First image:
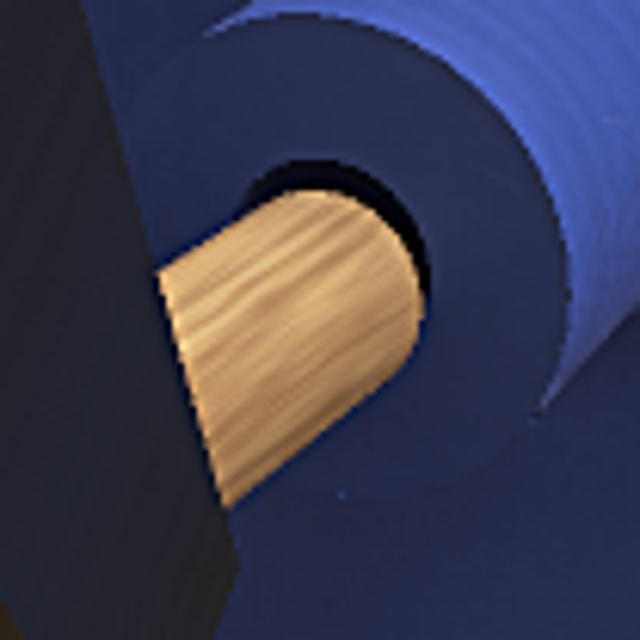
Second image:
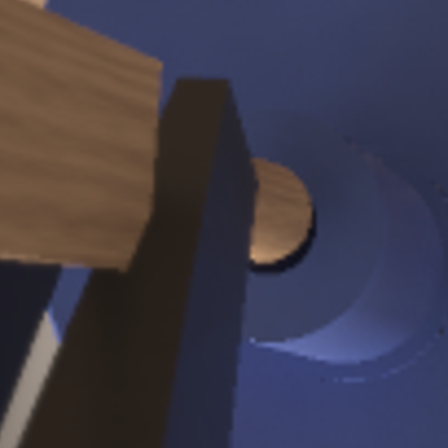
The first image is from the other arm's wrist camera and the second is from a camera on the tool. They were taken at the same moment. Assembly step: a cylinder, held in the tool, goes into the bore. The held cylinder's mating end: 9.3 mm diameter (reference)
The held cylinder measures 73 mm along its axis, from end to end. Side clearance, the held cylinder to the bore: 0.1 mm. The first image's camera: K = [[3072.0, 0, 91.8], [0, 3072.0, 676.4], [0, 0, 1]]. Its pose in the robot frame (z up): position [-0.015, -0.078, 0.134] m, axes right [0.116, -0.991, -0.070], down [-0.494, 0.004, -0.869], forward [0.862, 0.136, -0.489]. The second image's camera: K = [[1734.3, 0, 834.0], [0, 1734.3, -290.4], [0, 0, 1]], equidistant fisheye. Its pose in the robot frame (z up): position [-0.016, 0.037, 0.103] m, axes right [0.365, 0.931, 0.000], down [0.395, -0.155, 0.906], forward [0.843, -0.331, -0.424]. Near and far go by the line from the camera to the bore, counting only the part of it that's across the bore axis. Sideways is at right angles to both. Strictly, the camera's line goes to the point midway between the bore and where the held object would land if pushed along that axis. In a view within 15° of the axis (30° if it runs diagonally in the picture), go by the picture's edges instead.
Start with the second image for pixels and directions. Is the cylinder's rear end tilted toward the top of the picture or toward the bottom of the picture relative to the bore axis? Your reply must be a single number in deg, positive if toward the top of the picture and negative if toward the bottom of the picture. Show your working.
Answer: Tip at [266, 212]
50 mm back along its center line: [31, 151]
If it were straight, that would be at [42, 93]
The difference has a component of 57.0 px toward the bottom of the picture
At about 14.57 px/mm, that's 57.0 / 14.57 = 3.9 mm
Its rear end leans asin(3.9 / 50) = 4° that way, so its tip points toward the top of the picture
Final answer: -4
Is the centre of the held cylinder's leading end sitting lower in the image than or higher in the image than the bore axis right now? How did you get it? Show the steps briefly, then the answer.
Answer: Tip at [266, 212], bore at [268, 224]
Gap along the axis ≈ 0.5 mm
Pushed straight in, it lands at [267, 213]
Its miss has a component of 9.9 px toward the top of the picture
Scale that way ≈ 10.43 px/mm
Offset = 9.9 / 10.43 = 0.9 mm
Final answer: higher
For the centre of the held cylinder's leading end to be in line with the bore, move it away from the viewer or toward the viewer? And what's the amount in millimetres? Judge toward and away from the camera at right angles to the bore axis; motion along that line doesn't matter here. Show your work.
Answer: The second image: tip at [266, 212], bore at [268, 224]
The first image: tip at [327, 290], bore at [328, 263]
Let g be the gap along the axis, d the offset away from the second image's camera, and s the offset downward in the second image
s ≈ -0.9 mm
In the second image it looks 0.7 mm out along the axis: 0.34 g + 0.94 d + 0.01 s = 0.7
In the first image it looks 0.8 mm out along the axis: 0.54 g - 0.35 d - 0.76 s = 0.8
Solving: g = 0.6 mm, d = 0.5 mm
Final answer: toward, 0.5 mm
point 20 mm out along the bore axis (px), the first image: [116, 448]
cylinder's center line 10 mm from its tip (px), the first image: [229, 361]
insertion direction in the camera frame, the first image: [0.47, -0.46, 0.75]
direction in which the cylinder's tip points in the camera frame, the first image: [0.47, -0.39, 0.79]
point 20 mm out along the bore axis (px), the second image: [195, 188]
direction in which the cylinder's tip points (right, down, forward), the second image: [0.01, 0.35, 0.94]
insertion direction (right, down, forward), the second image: [0.00, 0.42, 0.91]
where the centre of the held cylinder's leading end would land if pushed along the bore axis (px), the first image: [332, 286]
